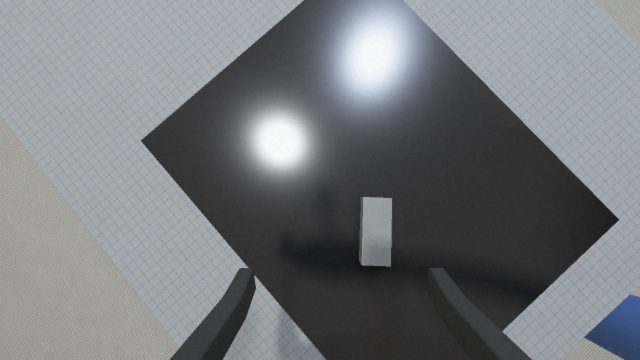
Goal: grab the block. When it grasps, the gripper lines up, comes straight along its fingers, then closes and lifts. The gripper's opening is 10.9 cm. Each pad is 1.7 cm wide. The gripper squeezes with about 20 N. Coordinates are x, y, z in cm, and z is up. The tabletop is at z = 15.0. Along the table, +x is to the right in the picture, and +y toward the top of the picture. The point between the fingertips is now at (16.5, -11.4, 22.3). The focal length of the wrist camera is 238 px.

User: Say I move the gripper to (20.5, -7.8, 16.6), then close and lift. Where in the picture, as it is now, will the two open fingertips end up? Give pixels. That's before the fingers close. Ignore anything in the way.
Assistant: (318, 215) and (443, 214)

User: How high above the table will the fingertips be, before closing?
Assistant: 1.6 cm

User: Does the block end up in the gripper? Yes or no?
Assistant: Yes
